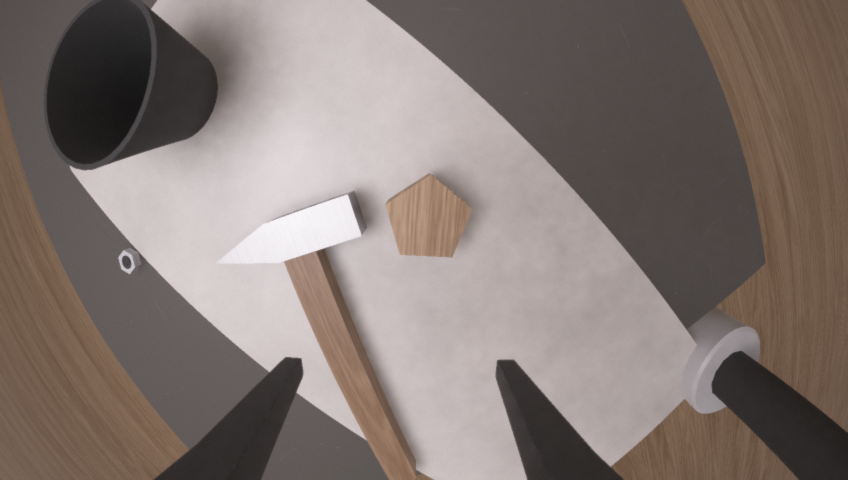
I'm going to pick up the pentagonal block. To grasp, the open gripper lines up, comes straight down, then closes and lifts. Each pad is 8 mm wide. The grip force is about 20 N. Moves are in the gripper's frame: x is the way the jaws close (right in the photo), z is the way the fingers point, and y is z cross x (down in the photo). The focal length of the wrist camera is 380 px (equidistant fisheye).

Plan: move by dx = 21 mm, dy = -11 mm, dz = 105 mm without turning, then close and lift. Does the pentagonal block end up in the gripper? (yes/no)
no

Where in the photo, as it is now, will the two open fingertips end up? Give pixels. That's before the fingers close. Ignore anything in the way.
(383, 258) and (497, 258)

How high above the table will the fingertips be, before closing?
9 mm
